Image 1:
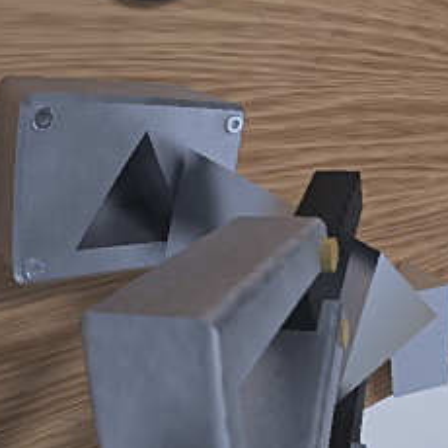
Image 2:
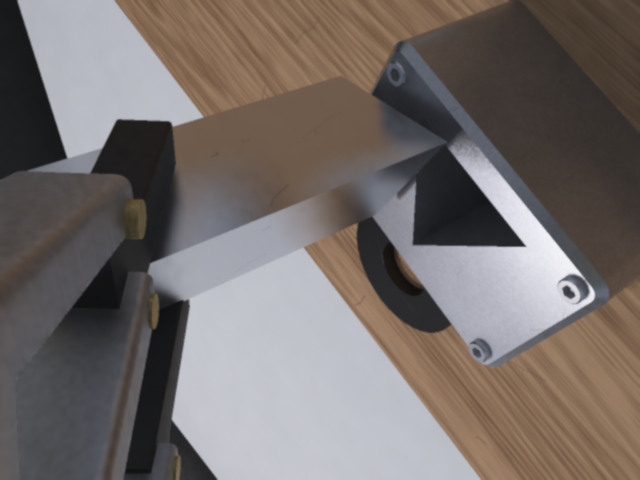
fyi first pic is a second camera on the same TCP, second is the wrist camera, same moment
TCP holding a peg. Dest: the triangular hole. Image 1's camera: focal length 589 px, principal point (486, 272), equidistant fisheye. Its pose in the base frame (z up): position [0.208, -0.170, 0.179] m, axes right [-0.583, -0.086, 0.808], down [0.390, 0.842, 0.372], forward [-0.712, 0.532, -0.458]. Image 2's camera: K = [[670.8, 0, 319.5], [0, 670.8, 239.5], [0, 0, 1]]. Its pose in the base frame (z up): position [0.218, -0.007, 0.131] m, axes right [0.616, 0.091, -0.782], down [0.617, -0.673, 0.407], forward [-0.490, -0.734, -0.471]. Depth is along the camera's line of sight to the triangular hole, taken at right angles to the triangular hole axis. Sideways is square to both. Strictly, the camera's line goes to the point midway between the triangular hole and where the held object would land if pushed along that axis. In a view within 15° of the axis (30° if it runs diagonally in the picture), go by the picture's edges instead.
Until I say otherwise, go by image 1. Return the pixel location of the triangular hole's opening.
(137, 207)
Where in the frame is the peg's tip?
(203, 209)
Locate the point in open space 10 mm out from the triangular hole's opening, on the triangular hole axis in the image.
(153, 219)
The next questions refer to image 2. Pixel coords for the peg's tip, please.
(385, 145)
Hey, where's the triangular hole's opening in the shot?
(449, 202)
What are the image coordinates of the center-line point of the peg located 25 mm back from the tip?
(293, 181)
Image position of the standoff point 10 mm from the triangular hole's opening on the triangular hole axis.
(416, 221)
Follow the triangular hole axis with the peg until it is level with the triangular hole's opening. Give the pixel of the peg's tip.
(399, 138)
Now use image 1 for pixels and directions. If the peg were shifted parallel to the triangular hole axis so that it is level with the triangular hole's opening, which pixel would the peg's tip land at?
(195, 204)
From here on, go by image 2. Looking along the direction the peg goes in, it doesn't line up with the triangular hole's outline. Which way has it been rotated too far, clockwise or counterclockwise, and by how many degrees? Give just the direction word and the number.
counterclockwise 25
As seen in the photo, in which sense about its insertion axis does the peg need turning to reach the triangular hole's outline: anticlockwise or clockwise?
clockwise
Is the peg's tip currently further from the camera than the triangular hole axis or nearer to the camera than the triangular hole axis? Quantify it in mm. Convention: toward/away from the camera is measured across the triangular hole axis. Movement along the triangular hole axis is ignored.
Further, 5 mm
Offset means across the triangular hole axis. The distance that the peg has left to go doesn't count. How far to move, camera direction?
5 mm toward the camera.
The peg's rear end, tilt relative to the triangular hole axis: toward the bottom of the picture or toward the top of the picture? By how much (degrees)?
Up, 3°
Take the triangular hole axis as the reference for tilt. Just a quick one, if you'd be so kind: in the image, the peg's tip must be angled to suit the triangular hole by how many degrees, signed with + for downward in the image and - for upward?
-3°
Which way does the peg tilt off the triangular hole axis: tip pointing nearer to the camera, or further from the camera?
Further
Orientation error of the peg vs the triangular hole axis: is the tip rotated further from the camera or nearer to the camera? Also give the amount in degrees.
Further, 2°
